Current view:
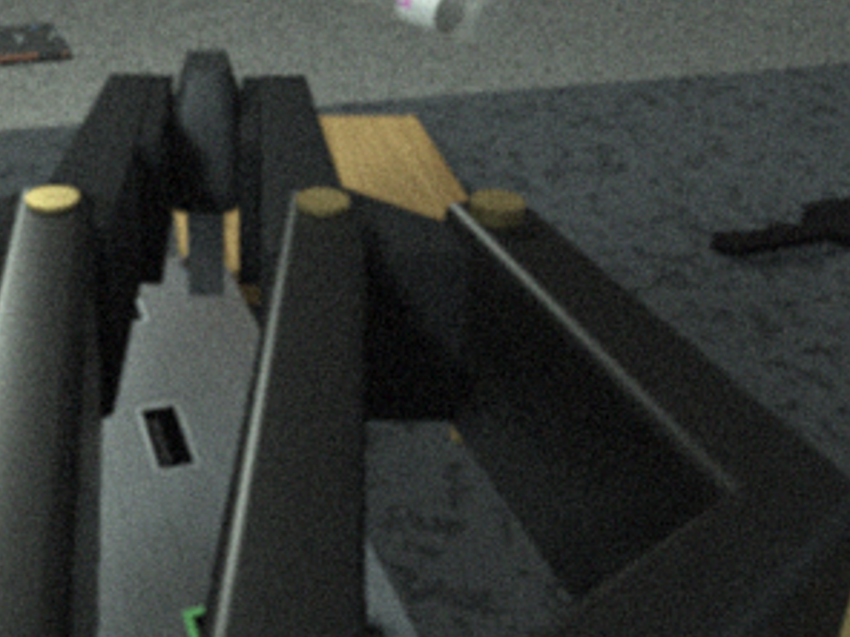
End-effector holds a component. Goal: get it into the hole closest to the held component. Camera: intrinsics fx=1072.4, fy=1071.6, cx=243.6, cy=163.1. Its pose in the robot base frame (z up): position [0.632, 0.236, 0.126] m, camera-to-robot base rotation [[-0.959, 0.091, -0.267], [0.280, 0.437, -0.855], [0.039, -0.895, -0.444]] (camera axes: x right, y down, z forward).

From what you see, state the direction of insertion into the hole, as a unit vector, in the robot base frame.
[0.00, 0.00, -1.00]
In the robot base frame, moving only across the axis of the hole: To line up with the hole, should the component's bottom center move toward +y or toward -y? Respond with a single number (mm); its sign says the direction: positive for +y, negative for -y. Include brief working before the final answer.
Move to the right ≈ -5.0 mm, along [-0.97, 0.24, 0.00]
Move further from the camera ≈ -5.5 mm, along [-0.24, -0.97, 0.00]
y: -5.0 × 0.24 + -5.5 × -0.97 = 4.1 mm
Final answer: +4.1
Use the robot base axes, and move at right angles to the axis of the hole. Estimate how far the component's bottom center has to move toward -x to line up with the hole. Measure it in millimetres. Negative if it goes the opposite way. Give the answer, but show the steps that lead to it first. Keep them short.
Move to the right ≈ -5.0 mm, along [-0.97, 0.24, 0.00]
Move further from the camera ≈ -5.5 mm, along [-0.24, -0.97, 0.00]
x: -5.0 × -0.97 + -5.5 × -0.24 = 6.2 mm
Final answer: -6.2
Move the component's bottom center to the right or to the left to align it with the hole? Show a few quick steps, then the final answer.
Bottom at (207, 275), hole at (167, 436)
Gap along the axis ≈ 22.3 mm
Pushed straight in, it lands at (203, 410)
Its miss has a component of 36.3 px to the right
Scale that way ≈ 7.28 px/mm
Offset = 36.3 / 7.28 = 5.0 mm
Final answer: left
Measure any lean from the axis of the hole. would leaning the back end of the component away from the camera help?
no
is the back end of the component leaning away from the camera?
yes
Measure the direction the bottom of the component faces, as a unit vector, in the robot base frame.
[-0.01, 0.07, -1.00]
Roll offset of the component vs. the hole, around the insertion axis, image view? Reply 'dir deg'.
cw 17
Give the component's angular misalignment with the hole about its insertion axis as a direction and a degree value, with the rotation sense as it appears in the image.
clockwise 17 deg
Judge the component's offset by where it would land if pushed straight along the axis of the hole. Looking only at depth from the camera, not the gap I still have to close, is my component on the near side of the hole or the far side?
It's on the far side.
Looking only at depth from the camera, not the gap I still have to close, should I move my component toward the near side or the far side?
Toward the near side.
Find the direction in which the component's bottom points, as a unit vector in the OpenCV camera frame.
[-0.01, 0.92, 0.38]
